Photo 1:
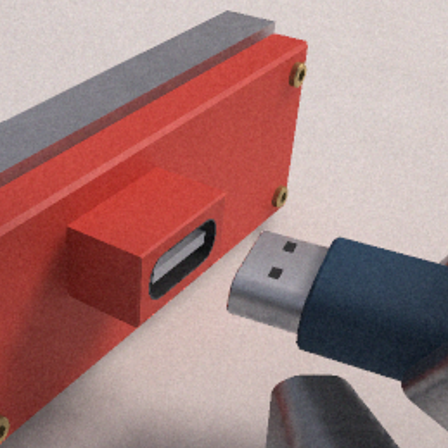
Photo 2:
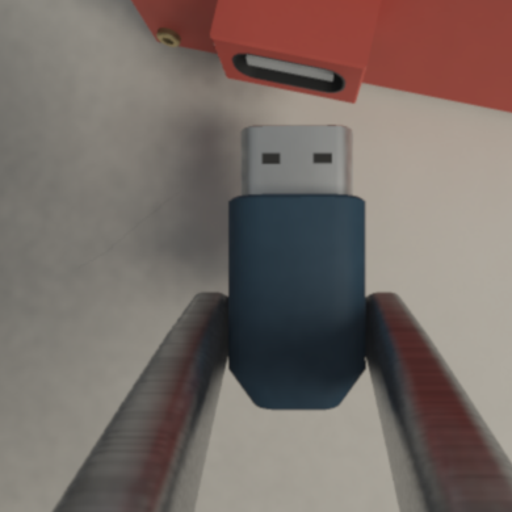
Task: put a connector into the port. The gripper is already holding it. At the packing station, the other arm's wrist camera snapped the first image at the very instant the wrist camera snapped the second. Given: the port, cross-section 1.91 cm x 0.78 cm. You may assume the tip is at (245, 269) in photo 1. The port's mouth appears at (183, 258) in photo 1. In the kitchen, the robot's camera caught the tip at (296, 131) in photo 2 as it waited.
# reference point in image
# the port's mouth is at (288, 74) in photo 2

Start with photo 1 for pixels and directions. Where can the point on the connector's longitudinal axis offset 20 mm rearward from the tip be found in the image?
(370, 306)

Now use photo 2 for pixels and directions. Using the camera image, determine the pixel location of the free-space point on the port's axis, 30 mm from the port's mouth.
(250, 244)

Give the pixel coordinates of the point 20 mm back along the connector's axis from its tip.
(296, 249)

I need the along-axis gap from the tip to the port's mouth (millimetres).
9.6 mm

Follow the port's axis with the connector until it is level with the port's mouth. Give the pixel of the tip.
(308, 78)

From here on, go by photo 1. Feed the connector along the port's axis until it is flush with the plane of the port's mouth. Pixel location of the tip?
(195, 249)

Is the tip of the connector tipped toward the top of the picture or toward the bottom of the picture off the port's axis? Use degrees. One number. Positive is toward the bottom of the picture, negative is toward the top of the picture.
6

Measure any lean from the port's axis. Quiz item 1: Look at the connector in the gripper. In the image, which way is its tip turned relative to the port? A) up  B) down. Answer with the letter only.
B

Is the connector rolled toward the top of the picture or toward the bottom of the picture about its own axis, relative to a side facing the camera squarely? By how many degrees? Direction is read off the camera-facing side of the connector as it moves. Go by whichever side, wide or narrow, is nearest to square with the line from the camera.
down, 34 deg

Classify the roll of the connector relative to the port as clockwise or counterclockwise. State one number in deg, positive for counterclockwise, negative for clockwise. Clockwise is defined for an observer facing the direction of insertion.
-1

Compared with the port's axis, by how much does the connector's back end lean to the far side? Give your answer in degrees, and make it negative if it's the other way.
11

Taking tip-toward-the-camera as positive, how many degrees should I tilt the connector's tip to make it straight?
-11 degrees

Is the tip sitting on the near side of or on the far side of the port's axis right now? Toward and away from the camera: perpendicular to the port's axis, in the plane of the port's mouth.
far side
